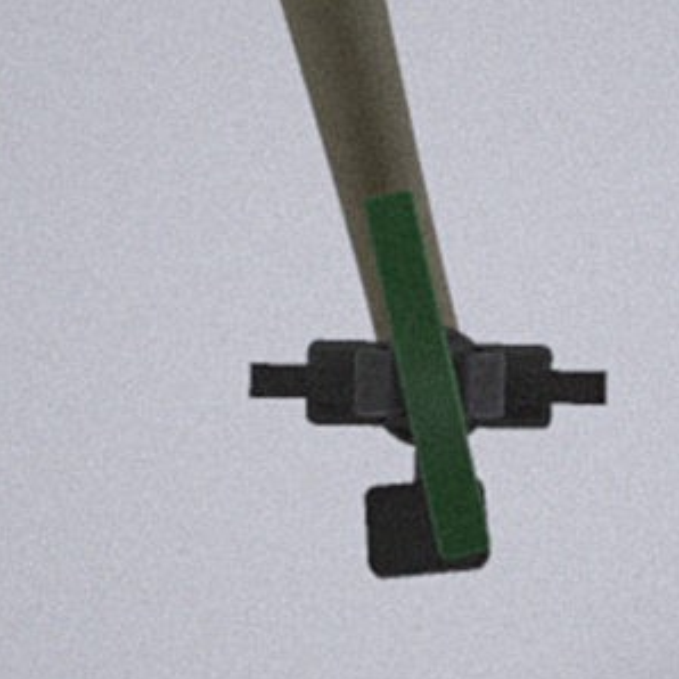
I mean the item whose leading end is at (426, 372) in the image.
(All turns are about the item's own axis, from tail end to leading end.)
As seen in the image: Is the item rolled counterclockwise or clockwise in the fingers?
Counterclockwise
